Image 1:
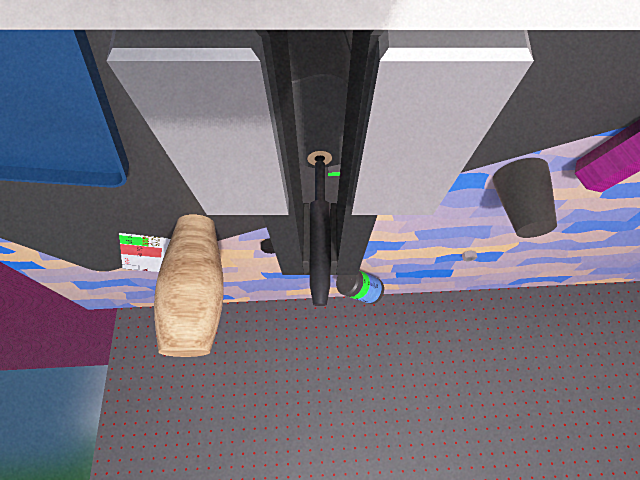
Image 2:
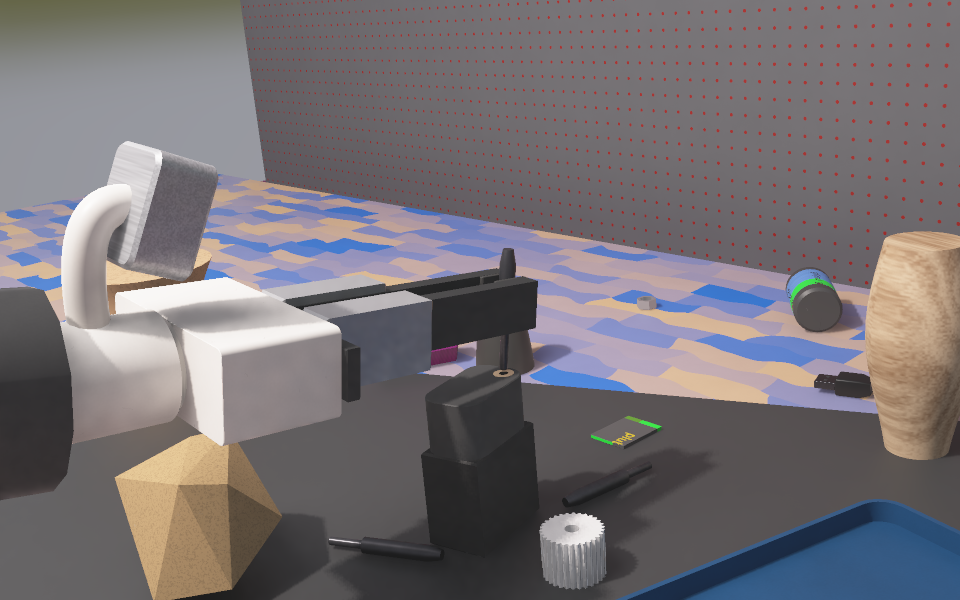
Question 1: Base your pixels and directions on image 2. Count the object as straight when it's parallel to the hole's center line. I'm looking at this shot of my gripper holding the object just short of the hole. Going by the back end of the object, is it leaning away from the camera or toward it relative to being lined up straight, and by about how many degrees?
Away from the camera, 2°
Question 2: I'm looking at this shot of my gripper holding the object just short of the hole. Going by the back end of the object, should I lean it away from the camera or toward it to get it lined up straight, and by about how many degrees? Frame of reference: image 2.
Toward the camera, 2°
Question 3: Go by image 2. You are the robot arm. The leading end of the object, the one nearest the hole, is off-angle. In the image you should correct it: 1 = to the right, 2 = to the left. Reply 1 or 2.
1
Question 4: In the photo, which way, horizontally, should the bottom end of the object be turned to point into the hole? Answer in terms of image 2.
Right
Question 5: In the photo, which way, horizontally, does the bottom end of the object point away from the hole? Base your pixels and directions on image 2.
Left
